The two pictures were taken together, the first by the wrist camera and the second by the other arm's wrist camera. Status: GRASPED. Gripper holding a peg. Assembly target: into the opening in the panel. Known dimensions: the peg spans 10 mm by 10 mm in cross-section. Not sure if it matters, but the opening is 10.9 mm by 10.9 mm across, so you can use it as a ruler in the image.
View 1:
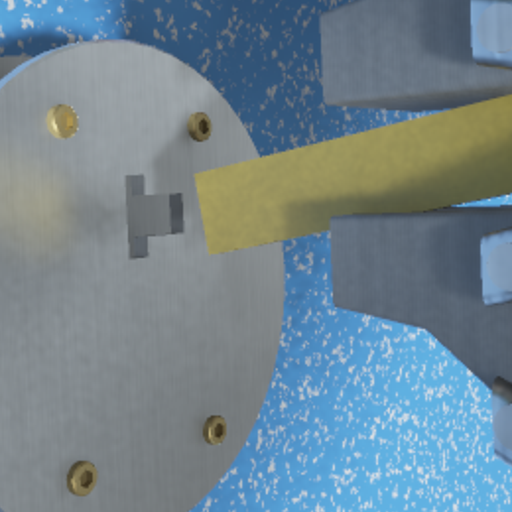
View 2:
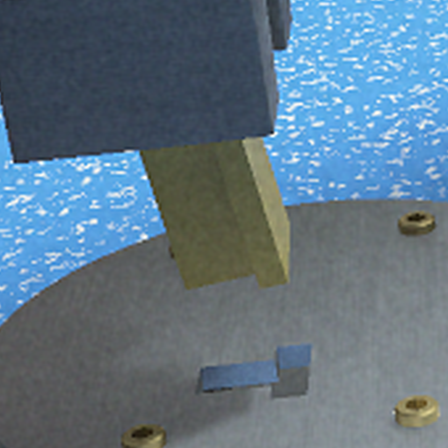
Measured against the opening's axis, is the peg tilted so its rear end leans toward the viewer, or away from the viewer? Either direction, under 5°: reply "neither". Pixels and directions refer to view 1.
away

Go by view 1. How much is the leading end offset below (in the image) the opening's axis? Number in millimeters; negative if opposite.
0.0

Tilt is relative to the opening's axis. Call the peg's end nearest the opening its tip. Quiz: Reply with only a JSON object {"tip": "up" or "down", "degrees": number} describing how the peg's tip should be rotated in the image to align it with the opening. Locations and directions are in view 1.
{"tip": "up", "degrees": 9.3}

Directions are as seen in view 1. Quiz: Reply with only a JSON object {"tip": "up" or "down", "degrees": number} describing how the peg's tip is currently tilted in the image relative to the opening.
{"tip": "down", "degrees": 9.3}

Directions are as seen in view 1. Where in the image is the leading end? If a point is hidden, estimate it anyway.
(222, 212)

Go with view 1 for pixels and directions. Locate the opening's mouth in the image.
(156, 215)

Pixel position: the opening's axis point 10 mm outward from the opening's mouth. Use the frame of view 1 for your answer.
(214, 213)

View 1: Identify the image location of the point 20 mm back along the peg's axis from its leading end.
(366, 180)

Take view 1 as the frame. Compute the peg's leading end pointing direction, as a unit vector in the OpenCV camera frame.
[-0.87, 0.19, 0.46]

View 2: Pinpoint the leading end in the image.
(238, 265)

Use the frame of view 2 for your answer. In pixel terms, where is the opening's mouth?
(253, 374)

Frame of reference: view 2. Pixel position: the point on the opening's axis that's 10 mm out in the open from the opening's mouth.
(239, 279)

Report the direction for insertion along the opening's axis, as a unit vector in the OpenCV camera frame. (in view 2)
[0.12, 0.96, 0.24]

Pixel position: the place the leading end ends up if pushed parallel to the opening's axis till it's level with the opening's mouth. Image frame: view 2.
(254, 374)

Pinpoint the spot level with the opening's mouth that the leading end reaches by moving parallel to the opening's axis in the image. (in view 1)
(155, 215)
